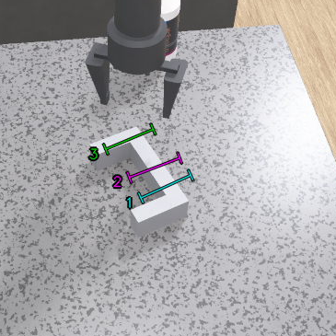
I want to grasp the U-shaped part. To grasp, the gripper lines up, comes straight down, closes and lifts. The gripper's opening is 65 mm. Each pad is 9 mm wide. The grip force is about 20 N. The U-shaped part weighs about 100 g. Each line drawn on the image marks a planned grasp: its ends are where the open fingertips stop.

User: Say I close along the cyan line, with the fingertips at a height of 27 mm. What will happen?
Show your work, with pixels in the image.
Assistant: Open fingertips: (140, 197) and (190, 175)
Way in: clear.
The fingers overlap it by 3 mm from their tips.
Width at the pads: 18 mm
Once gripped, the pads press on it head-on.
Weight: about 100 g
Center of mass: (144, 176), 34 mm horizontally from the middle of where it's gripped
The pads can hold that.
Answer: It's held firmly, and lifts cleanly.
